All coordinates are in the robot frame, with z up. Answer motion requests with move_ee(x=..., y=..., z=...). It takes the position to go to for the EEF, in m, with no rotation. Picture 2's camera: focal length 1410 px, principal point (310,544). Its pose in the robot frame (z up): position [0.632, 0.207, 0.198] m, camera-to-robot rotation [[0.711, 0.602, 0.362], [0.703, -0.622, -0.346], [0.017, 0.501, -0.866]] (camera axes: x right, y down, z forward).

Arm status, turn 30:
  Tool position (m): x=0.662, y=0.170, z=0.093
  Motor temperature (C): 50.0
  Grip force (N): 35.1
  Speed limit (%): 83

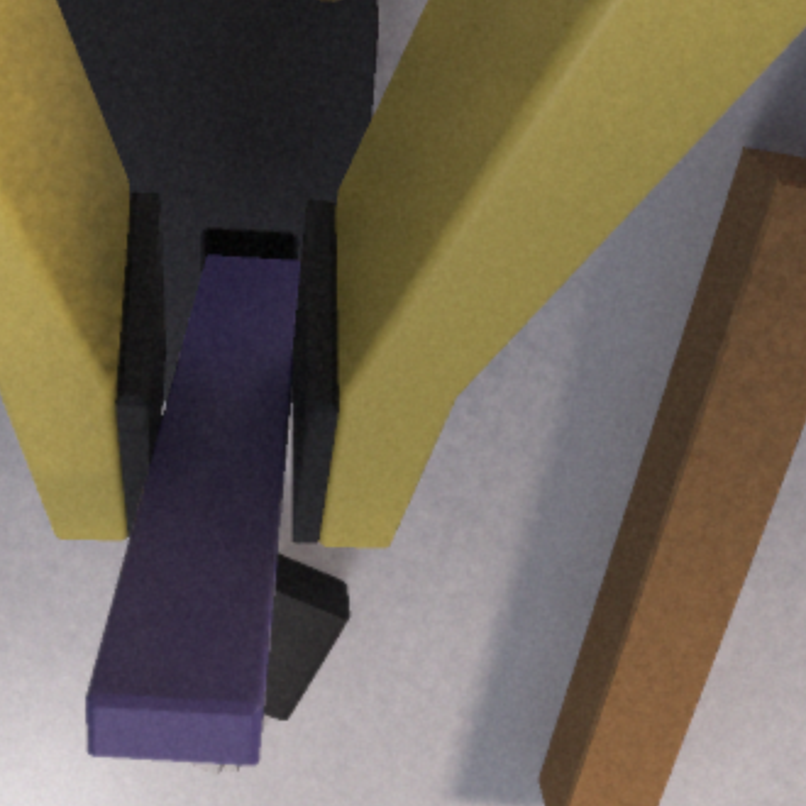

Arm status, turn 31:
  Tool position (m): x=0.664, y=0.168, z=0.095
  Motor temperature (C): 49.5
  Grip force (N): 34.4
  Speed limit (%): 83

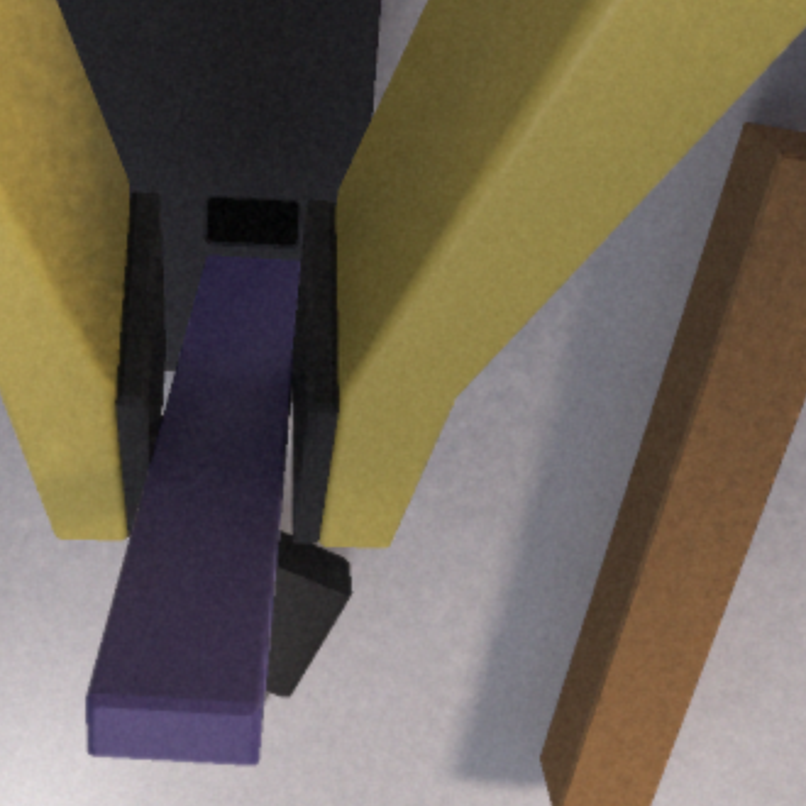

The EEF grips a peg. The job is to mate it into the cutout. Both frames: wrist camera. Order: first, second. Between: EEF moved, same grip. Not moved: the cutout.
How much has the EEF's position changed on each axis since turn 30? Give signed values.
x=0.002, y=-0.002, z=0.002
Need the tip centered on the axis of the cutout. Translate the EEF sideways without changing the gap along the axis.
move_ee(x=0.664, y=0.167, z=0.095)
